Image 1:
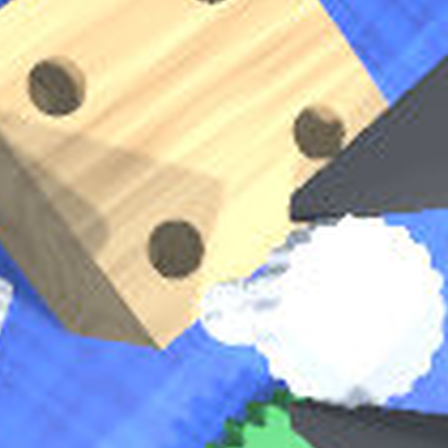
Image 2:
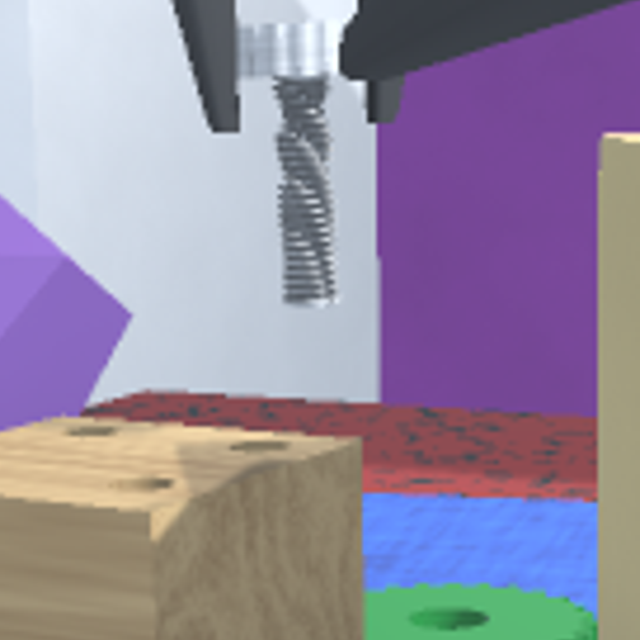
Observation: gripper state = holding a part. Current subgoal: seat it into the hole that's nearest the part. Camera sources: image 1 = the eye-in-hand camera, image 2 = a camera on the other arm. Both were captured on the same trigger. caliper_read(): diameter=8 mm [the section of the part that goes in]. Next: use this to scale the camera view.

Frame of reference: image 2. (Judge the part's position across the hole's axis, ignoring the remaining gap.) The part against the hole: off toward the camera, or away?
away

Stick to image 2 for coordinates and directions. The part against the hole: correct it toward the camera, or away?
toward the camera

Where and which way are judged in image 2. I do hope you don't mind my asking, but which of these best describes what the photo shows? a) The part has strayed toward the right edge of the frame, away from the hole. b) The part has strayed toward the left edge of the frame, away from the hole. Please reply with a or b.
a

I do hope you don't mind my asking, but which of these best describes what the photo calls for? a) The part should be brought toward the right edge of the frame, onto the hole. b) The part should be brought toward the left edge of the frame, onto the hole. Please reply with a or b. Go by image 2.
b
